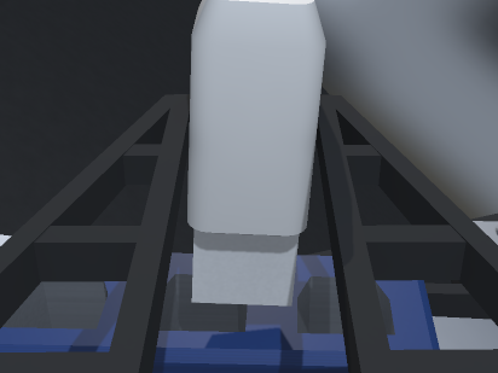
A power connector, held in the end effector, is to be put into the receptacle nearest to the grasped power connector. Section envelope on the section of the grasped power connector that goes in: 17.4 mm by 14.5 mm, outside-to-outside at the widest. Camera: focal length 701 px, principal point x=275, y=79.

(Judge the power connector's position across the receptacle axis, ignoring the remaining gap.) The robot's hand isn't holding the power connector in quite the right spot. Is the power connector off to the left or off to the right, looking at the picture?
It's off to the right.

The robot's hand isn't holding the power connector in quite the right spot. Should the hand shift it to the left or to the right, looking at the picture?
It should shift it to the left.

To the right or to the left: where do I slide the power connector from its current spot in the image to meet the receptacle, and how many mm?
To the left, 7.9 mm

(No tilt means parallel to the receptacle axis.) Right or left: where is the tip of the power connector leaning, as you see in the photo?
left

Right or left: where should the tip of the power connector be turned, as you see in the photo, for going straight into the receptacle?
right

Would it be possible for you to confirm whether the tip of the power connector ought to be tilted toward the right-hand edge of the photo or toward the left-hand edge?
It ought to be tilted toward the right-hand edge.

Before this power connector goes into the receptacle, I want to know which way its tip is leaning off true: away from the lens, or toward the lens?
Toward the lens

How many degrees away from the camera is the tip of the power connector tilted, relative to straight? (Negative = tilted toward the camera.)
-3°

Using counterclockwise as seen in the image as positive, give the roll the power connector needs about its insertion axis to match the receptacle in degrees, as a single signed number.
-3

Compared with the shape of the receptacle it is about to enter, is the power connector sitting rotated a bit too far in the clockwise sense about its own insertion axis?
No

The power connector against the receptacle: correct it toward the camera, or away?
away

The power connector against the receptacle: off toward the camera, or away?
toward the camera

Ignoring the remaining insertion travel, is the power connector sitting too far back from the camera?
No.
